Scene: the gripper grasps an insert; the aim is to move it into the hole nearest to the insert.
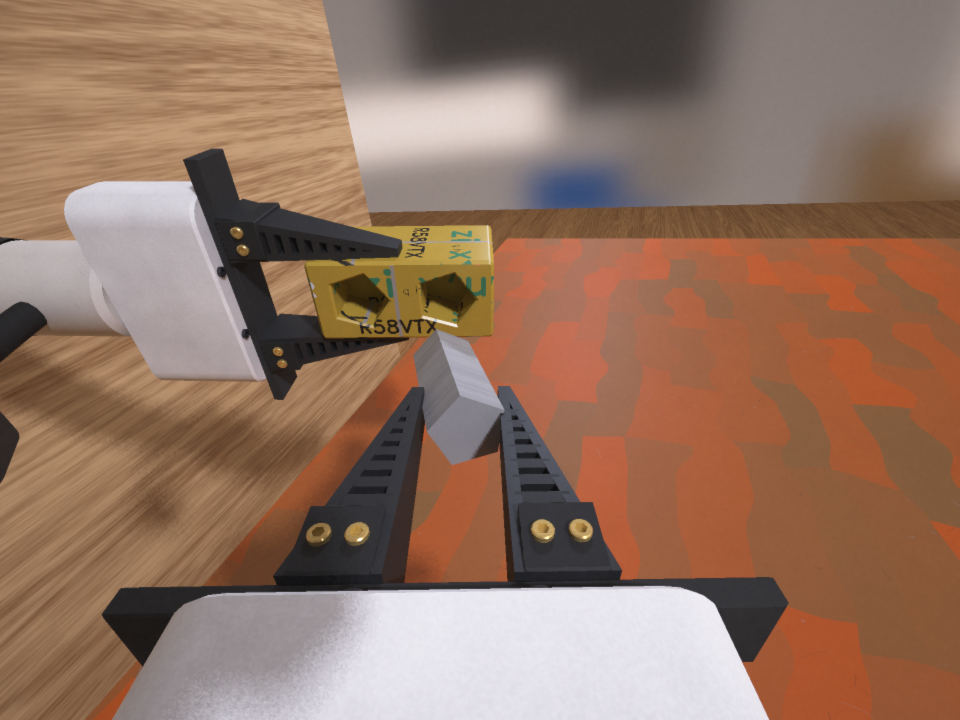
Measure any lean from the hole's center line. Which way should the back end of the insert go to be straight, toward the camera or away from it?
Away from the camera, by 15.0°.
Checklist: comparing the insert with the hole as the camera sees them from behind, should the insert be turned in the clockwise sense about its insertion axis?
Yes
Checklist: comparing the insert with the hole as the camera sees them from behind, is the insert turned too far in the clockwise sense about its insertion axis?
No
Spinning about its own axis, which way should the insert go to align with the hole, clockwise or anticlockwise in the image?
It should go clockwise.
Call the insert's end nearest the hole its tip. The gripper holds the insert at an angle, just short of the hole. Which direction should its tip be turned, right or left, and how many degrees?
Right, 9.3 degrees
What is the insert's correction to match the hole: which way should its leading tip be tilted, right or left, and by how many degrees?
Right, 9.3 degrees
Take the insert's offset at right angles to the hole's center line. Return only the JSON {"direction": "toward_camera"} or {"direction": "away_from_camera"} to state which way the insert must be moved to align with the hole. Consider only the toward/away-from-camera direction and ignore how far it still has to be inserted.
{"direction": "toward_camera"}
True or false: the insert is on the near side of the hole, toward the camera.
False
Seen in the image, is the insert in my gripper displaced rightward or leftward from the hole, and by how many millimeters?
Rightward, 1.2 mm
